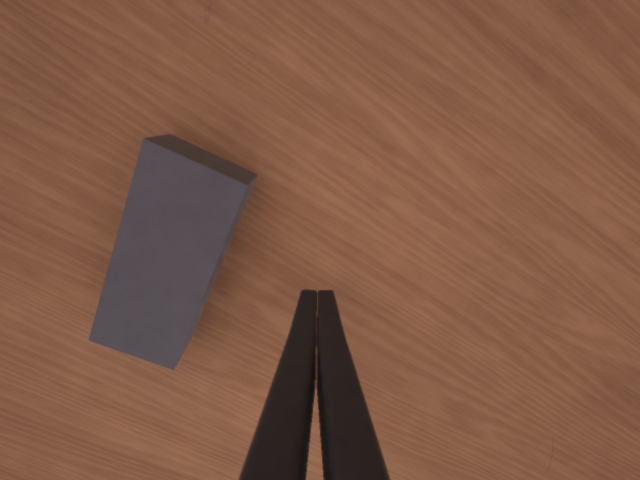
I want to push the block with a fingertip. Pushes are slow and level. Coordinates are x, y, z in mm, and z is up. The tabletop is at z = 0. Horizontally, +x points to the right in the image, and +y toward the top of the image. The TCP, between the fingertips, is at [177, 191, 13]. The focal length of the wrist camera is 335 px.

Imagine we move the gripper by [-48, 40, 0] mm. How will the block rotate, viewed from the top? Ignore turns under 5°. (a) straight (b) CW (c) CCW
c

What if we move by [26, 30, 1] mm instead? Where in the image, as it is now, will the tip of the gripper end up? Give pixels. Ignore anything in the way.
[401, 236]
